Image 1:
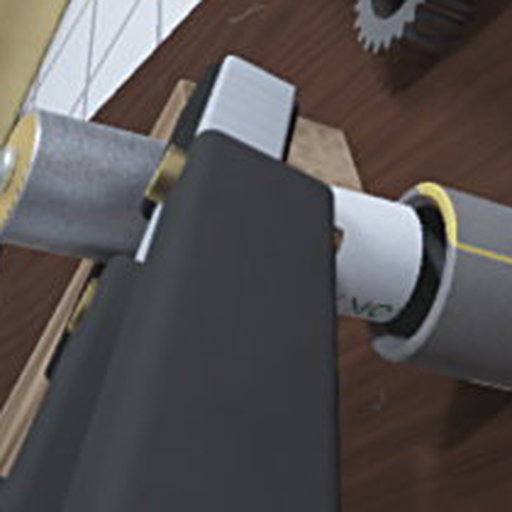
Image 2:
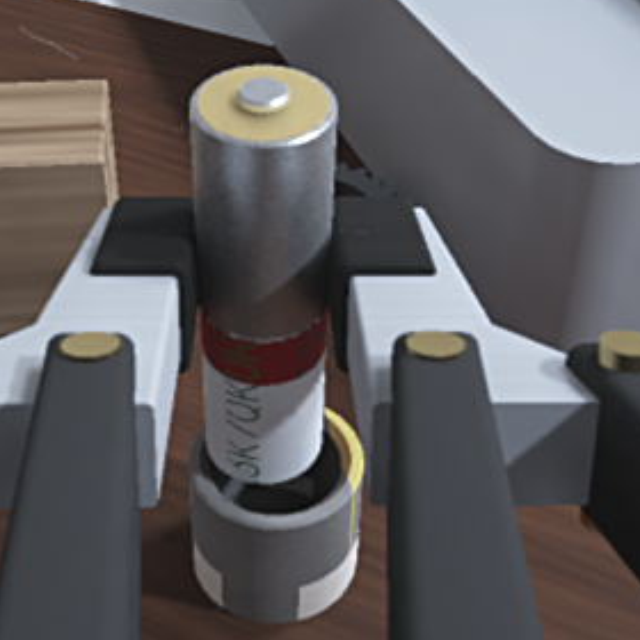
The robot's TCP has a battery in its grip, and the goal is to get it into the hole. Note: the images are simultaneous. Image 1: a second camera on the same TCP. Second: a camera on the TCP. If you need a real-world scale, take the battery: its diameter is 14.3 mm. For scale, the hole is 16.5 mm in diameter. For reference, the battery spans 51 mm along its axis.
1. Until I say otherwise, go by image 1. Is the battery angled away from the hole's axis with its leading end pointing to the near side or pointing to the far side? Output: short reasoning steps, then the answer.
Leading end at (393, 262)
30 mm back along its center line: (177, 211)
If it were straight, that would be at (177, 202)
The difference has a component of 3.1 px to the near side
At about 2.69 px/mm, that's 3.1 / 2.69 = 1.2 mm
Its back end leans asin(1.2 / 30) = 2° that way, so its leading end points to the far side
Answer: Far side

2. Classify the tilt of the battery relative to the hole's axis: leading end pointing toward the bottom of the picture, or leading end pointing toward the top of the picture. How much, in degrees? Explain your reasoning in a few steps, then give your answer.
Leading end at (393, 262)
30 mm back along its center line: (177, 211)
If it were straight, that would be at (177, 202)
The difference has a component of 8.1 px toward the bottom of the picture
At about 9.09 px/mm, that's 8.1 / 9.09 = 0.9 mm
Its back end leans asin(0.9 / 30) = 2° that way, so its leading end points toward the top of the picture
Answer: 2° up

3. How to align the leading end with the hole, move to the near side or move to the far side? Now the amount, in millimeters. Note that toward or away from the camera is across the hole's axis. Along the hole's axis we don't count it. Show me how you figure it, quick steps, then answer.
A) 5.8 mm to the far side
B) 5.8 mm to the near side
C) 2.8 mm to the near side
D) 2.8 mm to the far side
Image 1: leading end at (393, 262), hole at (406, 268)
Image 2: leading end at (263, 439), hole at (275, 456)
Let g be the gap along the axis, d the offset away from image 1's camera, and s the offset downward in image 1
s ≈ -0.3 mm
In image 1 it looks 1.7 mm out along the axis: 0.88 g + 0.48 d = 1.7
In image 2 it looks -1.5 mm across the axis (right is positive): -0.62 d - 0.78 s = -1.5
Solving: g = 0.4 mm, d = 2.8 mm
Answer: C

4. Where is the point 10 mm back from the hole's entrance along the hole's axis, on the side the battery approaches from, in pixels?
(337, 249)

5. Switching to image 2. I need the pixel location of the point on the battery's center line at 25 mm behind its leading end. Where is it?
(263, 291)

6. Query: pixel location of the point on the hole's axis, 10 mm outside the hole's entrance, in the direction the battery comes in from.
(276, 398)

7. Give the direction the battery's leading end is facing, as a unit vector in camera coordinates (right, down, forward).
[-0.01, 0.77, 0.64]

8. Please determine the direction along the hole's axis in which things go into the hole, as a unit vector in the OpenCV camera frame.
[-0.01, 0.80, 0.60]

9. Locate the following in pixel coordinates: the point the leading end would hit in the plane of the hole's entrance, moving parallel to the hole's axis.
(263, 441)

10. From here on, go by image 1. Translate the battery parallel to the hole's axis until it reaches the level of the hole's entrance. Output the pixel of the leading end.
(396, 263)
